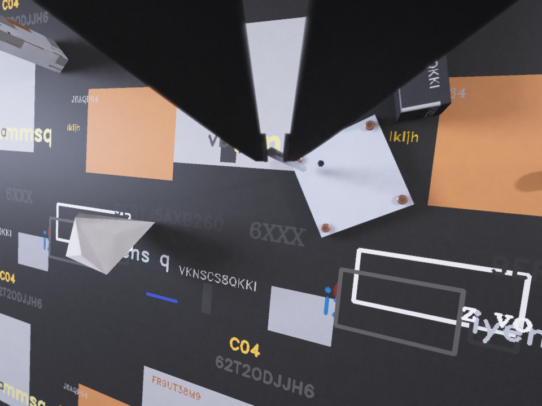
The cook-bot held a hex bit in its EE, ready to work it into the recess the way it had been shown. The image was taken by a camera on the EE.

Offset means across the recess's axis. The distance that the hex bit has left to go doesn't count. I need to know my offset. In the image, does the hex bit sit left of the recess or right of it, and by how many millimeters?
Left of it, 11 mm

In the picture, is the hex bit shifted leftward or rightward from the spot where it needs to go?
It's shifted leftward.

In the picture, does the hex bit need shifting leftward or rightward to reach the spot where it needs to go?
It needs shifting rightward.

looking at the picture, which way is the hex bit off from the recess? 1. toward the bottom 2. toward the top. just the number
1

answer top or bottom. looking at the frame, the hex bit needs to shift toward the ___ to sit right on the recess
top

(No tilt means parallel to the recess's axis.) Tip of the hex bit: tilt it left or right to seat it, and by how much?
Right by 2.2°

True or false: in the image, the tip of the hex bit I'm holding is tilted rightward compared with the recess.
False

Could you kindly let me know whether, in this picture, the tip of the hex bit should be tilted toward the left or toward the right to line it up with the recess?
The tip should be tilted toward the right.
